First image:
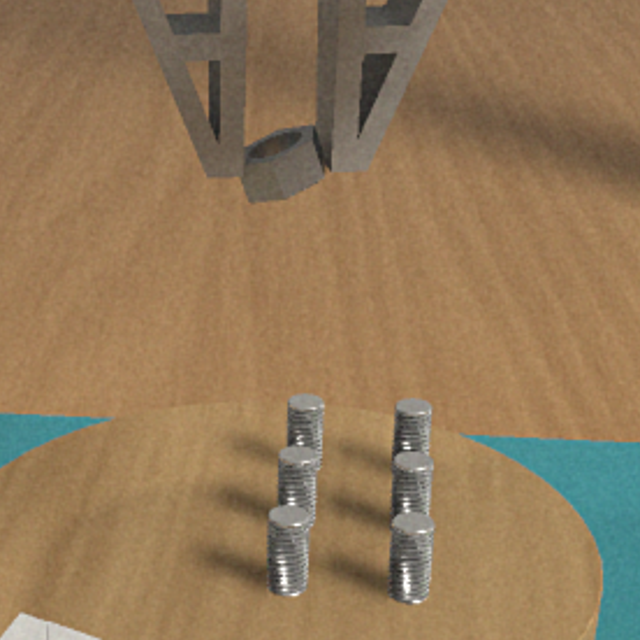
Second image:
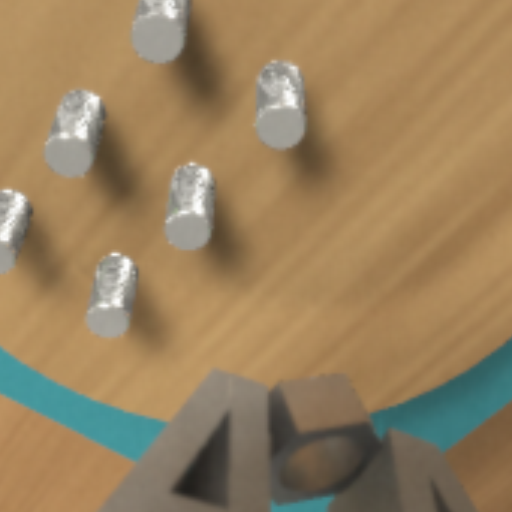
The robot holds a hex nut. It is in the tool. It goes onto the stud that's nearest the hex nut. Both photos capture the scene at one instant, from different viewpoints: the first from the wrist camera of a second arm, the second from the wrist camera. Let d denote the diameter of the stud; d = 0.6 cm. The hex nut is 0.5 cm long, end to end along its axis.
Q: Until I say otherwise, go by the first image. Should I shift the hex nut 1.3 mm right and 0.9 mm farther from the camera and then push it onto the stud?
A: No. Swing the hex nut's rear end 20° right and 3° farther from the camera, pivoting on its leading end. Then make that move, and push it straight on.
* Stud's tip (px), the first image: x=288, y=514
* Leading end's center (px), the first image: x=288, y=183
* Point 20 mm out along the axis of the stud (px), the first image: x=293, y=382
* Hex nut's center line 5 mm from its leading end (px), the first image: x=275, y=145
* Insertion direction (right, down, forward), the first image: [0.03, 0.85, 0.52]
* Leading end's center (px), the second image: x=299, y=413
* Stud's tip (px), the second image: x=280, y=128
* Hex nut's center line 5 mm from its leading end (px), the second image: x=320, y=464
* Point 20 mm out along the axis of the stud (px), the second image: x=280, y=225
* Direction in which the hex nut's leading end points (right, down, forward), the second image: [-0.32, -0.73, 0.61]
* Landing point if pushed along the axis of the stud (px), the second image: x=294, y=128
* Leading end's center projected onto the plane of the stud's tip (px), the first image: x=279, y=517
